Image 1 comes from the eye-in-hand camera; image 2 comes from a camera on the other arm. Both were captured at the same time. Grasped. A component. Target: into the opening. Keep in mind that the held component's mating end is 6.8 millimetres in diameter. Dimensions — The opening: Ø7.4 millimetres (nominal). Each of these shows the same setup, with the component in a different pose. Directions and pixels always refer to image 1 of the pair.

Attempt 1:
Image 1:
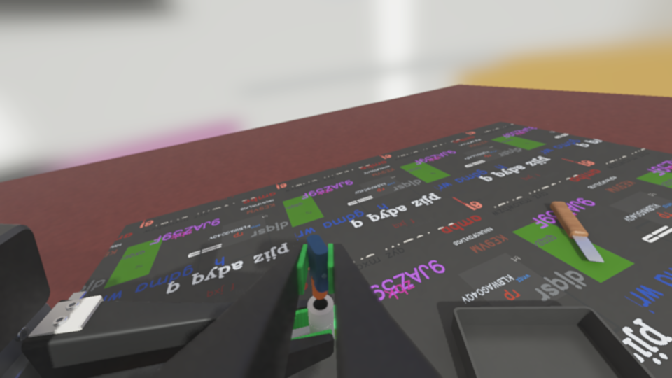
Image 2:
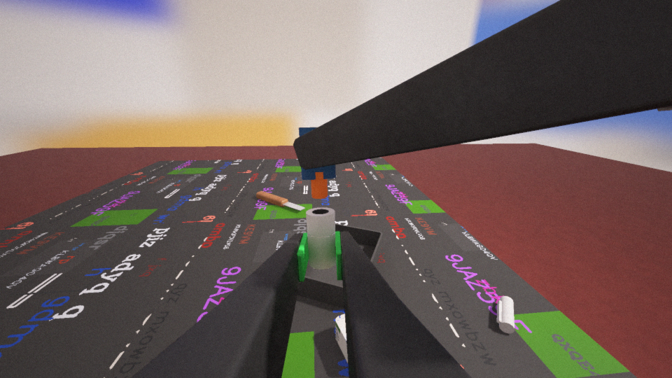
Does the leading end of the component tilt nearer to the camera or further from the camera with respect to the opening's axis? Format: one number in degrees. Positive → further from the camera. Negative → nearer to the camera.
0
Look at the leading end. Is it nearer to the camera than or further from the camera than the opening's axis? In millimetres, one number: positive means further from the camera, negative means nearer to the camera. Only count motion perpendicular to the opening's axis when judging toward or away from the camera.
0.0
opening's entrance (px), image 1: [320, 303]
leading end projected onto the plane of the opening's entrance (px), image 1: [320, 303]
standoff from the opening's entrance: 6.7 mm

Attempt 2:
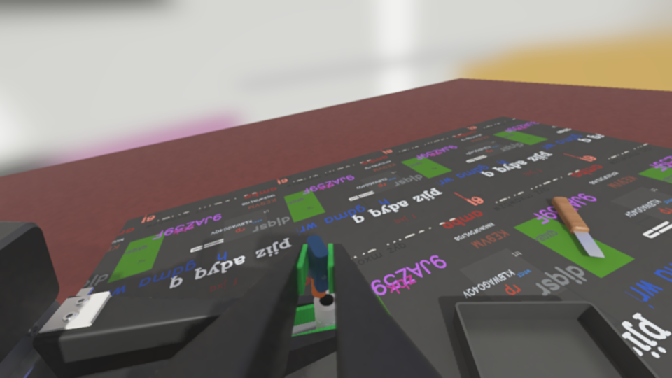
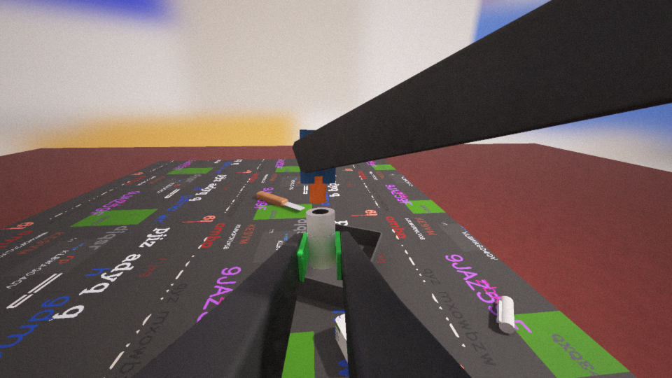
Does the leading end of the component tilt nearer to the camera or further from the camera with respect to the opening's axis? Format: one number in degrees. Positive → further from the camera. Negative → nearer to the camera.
3
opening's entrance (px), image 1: [326, 299]
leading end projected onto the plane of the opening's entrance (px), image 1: [319, 300]
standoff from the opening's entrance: 5.5 mm
